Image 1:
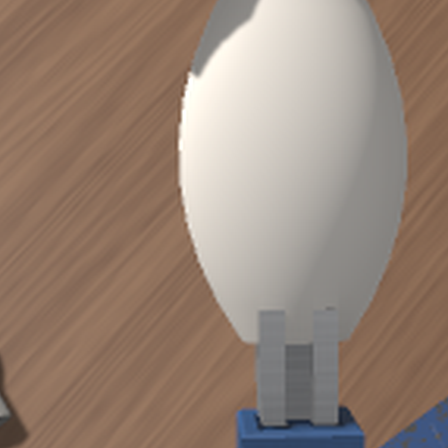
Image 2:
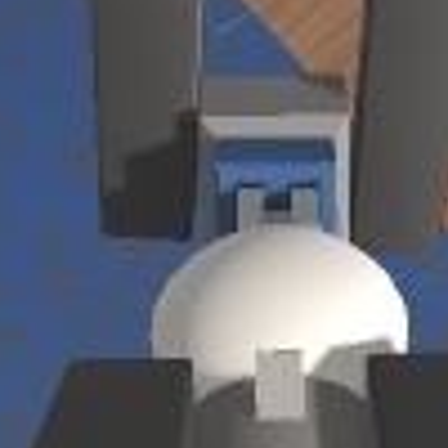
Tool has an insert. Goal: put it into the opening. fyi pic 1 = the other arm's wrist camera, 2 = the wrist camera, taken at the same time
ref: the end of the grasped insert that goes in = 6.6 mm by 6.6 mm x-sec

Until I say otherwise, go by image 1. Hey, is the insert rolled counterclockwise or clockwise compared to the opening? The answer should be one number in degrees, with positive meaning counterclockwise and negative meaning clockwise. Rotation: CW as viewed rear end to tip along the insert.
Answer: 0
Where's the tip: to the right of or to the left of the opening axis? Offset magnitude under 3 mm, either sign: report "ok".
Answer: ok
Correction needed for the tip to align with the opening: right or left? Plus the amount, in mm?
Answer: 0 mm
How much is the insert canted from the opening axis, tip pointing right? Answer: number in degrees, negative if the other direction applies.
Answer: 0
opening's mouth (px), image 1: [298, 419]
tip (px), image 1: [296, 417]
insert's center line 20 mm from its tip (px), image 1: [294, 184]
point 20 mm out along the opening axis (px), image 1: [294, 186]
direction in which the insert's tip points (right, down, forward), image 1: [0.01, 0.97, 0.26]
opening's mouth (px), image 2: [276, 222]
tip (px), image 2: [278, 223]
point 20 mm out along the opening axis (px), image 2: [278, 313]
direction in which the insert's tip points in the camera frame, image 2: [-0.02, -0.37, 0.93]
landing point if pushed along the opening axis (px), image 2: [278, 222]
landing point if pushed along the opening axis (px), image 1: [296, 419]
